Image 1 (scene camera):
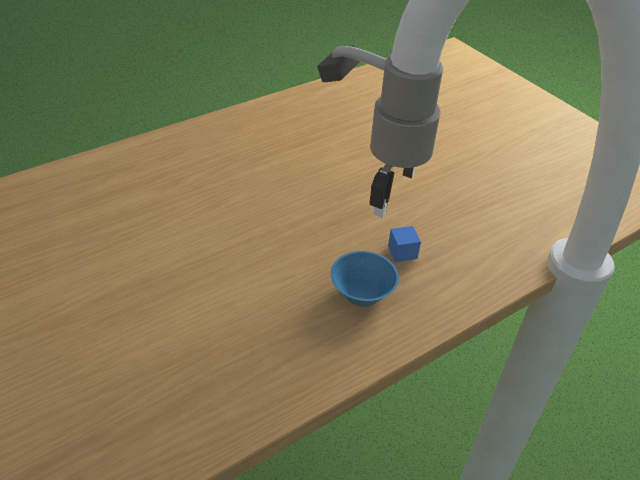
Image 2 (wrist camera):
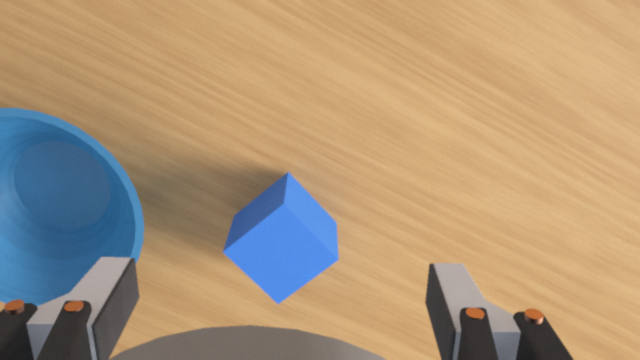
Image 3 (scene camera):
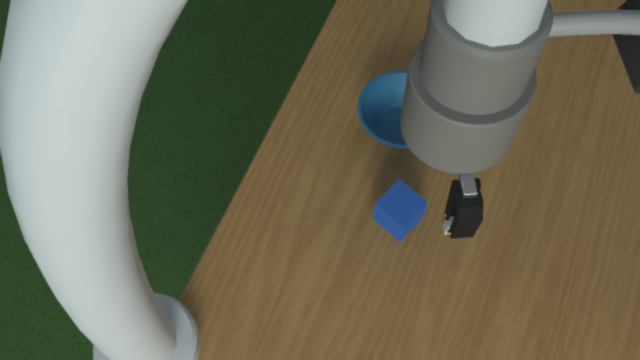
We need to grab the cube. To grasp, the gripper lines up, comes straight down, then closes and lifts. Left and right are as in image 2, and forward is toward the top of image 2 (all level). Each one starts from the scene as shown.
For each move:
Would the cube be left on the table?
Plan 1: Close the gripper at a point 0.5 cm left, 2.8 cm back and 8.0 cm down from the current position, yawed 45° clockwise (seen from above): No
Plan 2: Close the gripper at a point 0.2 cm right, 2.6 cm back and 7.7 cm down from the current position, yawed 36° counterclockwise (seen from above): No
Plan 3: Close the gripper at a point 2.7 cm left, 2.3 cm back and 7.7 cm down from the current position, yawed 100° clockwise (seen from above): Yes
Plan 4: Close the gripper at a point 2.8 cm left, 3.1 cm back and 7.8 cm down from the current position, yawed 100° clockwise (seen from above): Yes
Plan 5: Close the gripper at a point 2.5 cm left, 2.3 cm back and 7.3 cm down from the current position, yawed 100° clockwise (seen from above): Yes
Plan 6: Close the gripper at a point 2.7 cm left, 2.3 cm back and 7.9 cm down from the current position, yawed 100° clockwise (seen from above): Yes
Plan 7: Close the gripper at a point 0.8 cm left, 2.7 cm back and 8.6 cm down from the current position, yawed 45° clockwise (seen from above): No
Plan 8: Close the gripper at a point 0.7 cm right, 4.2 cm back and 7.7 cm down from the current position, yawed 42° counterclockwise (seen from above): No
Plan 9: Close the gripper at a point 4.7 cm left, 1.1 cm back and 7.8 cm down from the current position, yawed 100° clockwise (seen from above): Yes
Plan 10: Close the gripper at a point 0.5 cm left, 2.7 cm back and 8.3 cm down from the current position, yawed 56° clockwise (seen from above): No
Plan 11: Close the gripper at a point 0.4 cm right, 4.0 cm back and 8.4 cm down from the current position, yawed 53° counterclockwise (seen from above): No
